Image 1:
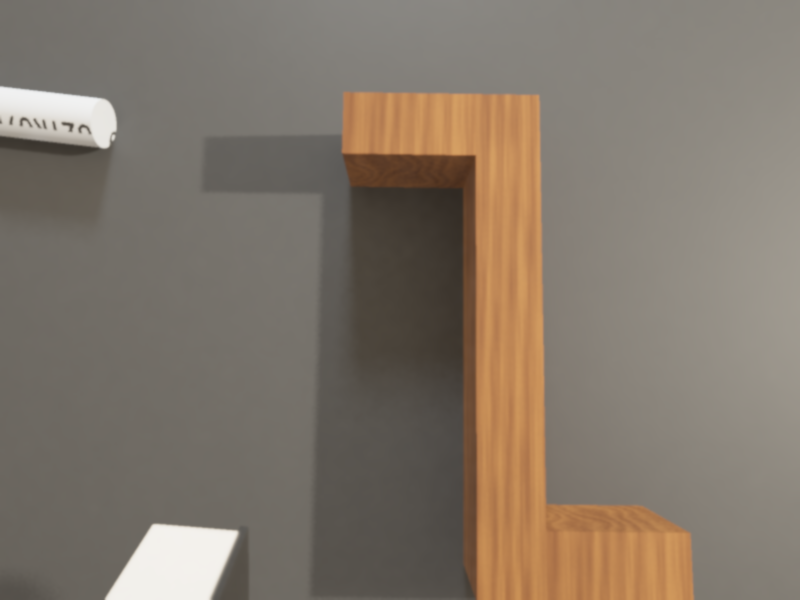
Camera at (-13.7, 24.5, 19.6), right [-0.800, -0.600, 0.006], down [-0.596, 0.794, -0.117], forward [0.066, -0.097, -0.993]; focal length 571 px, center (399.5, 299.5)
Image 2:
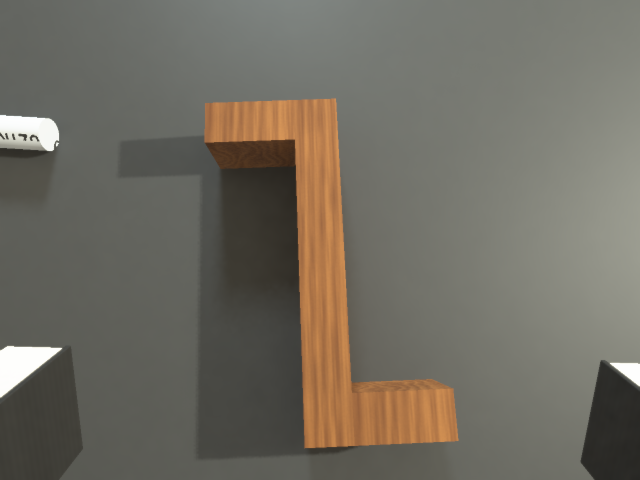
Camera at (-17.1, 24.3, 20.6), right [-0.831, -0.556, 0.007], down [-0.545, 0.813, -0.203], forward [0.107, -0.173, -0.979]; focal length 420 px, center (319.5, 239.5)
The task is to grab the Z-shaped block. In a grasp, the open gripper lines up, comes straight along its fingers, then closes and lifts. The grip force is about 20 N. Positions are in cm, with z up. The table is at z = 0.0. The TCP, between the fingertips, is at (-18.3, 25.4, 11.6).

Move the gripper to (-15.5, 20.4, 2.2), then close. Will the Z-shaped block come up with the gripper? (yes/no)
yes

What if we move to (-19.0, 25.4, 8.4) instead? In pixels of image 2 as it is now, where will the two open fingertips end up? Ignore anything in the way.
(162, 394) and (539, 404)

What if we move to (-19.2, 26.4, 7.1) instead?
(162, 422) and (505, 431)
